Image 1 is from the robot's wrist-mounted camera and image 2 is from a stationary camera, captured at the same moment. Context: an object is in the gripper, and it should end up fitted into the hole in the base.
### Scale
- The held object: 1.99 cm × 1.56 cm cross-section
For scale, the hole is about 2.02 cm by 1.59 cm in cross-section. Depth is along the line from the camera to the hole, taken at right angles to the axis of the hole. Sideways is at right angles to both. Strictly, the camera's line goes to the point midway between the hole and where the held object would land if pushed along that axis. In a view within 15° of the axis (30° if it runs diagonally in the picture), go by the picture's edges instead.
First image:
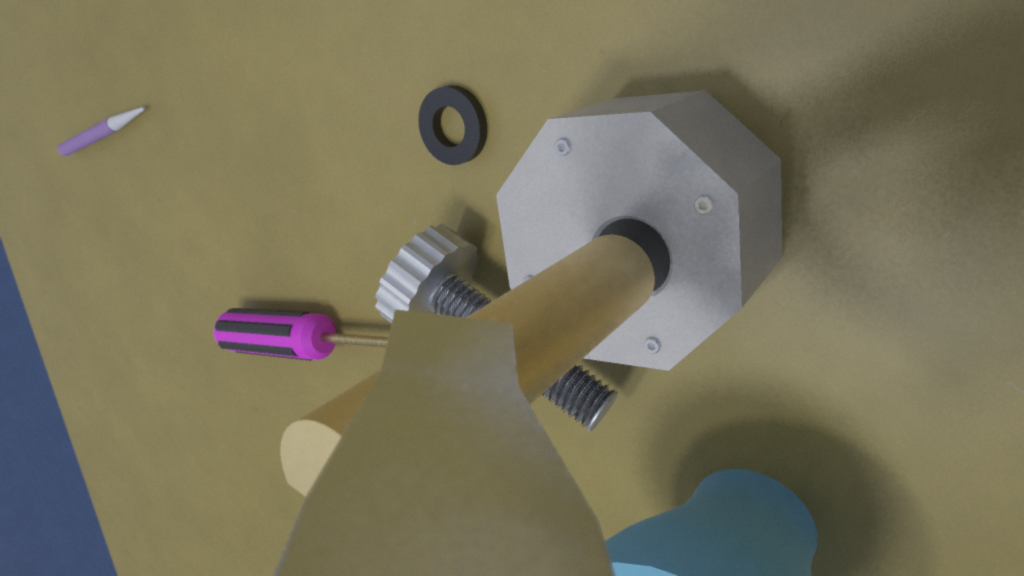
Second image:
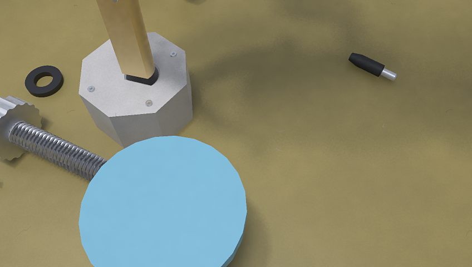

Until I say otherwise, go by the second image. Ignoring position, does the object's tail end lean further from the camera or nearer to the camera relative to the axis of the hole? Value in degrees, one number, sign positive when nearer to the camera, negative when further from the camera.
-1
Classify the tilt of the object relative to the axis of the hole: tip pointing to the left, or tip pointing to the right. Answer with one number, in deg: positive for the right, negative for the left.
-1
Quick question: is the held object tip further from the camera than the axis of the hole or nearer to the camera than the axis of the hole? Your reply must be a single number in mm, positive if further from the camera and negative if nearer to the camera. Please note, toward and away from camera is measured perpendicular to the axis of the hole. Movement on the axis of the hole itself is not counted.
-1
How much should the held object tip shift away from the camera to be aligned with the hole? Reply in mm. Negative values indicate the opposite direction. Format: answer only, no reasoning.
1
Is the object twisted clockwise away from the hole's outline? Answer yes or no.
No
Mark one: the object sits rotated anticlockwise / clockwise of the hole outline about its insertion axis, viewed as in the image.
anticlockwise
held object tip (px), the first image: x=615, y=274
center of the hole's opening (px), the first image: x=630, y=258
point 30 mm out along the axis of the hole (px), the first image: x=572, y=302
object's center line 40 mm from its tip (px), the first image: x=529, y=337
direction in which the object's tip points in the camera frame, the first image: [0.54, -0.33, 0.77]
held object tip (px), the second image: x=138, y=69
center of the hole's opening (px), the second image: x=142, y=74
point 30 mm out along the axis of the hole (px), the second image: x=131, y=40
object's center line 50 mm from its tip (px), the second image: x=118, y=2
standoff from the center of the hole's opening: 7 mm
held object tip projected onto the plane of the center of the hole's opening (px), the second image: x=140, y=76
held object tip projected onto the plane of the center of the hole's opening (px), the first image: x=627, y=264
